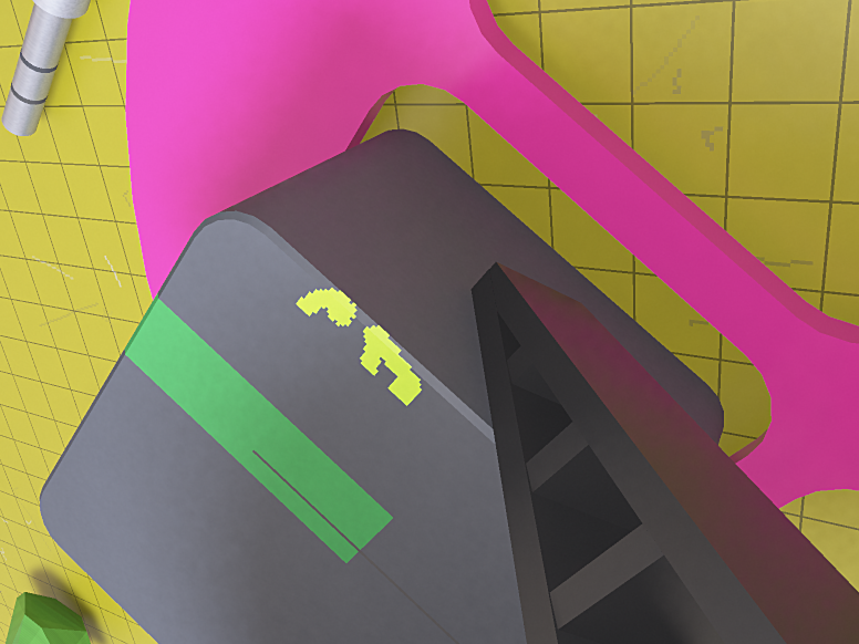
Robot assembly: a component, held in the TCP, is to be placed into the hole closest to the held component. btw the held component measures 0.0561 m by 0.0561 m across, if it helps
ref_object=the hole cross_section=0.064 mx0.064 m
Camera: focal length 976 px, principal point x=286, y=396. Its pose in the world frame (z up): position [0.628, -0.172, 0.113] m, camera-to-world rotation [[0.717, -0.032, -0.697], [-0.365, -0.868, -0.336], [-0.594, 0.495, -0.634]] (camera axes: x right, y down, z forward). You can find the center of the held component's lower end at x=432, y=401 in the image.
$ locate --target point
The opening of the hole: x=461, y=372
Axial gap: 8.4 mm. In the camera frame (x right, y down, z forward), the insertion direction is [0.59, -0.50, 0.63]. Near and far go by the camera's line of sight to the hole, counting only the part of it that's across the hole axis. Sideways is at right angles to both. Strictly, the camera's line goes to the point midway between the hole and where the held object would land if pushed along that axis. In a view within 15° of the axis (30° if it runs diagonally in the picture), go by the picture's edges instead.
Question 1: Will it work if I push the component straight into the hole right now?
No. Tilt the component's back end 11° away from the camera, pivoting on its leading end. Then push it straight in.
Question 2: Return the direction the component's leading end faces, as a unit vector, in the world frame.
[-0.18, -0.08, -0.98]
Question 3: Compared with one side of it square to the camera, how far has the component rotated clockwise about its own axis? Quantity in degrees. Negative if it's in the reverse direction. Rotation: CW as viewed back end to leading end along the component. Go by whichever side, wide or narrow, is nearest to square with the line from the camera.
1
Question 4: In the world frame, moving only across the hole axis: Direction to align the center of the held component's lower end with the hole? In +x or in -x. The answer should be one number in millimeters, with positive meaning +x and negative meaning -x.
0
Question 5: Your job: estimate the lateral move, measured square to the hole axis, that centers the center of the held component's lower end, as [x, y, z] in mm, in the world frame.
[0.0, -0.1, 0.0]
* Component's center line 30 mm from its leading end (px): x=334, y=509
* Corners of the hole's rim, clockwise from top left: x=405, y=49, x=811, y=414, x=503, y=612, x=229, y=345
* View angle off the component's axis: 33°
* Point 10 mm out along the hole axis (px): x=426, y=407
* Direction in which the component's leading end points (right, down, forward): [0.48, -0.41, 0.77]
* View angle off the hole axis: 42°
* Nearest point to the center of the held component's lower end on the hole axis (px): x=432, y=402
